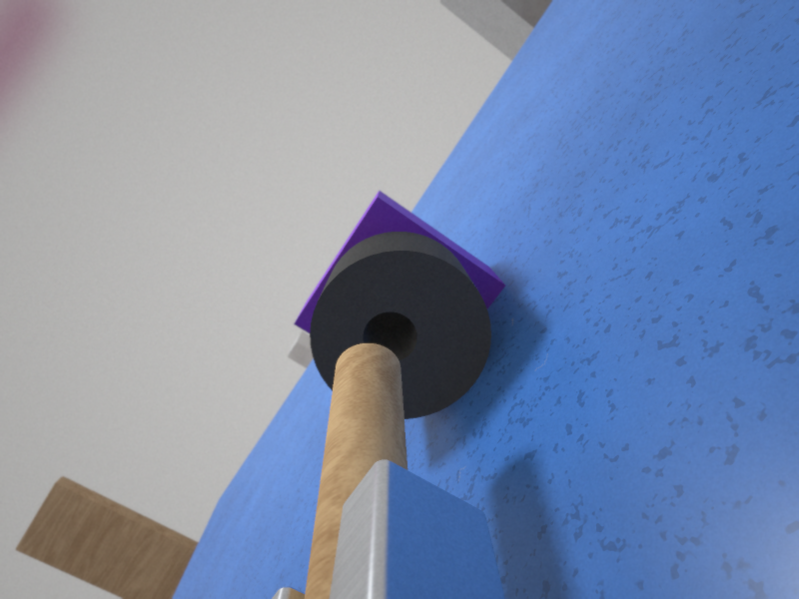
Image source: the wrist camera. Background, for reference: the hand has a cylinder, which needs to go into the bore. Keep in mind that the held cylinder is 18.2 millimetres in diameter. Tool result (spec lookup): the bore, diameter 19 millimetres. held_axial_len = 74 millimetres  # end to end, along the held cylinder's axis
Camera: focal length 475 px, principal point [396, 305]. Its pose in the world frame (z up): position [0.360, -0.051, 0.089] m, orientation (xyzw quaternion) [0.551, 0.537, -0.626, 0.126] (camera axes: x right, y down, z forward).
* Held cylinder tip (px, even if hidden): [368, 368]
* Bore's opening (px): [390, 337]
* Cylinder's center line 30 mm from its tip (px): [365, 448]
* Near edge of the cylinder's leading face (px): [369, 344]
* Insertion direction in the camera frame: [-0.01, -0.31, 0.95]
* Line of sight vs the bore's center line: 22°
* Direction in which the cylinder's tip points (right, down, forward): [-0.03, -0.48, 0.88]
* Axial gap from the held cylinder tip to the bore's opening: 33.2 mm
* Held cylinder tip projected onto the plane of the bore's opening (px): [372, 327]
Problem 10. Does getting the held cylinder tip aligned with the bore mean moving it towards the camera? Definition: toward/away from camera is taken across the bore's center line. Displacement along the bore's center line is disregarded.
No
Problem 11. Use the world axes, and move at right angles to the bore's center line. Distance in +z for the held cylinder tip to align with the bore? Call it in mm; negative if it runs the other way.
-7.2
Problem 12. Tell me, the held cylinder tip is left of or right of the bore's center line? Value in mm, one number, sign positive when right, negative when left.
-6.3
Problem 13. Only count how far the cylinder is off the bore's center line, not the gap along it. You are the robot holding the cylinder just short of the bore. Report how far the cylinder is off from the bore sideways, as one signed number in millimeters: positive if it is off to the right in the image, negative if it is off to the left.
-6.3 mm
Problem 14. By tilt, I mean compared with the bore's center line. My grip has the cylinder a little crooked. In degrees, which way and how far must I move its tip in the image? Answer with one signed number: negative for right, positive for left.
-2°
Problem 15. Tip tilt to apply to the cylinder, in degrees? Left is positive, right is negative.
-2°
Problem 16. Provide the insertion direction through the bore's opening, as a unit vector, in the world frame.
[-0.75, -0.66, 0.00]
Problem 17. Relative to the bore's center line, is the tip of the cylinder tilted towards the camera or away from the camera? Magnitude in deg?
Towards, 10°
